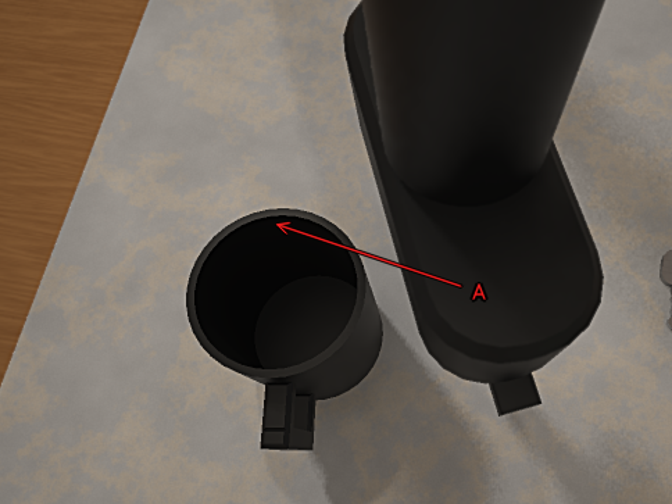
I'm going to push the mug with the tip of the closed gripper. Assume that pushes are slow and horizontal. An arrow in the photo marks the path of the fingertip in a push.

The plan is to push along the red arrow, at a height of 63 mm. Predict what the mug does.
It slides, and turns counterclockwise by about 35° (seen from above).

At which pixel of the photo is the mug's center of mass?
(302, 329)

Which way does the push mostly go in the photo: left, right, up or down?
left

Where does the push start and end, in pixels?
From (460, 286) to (277, 224)
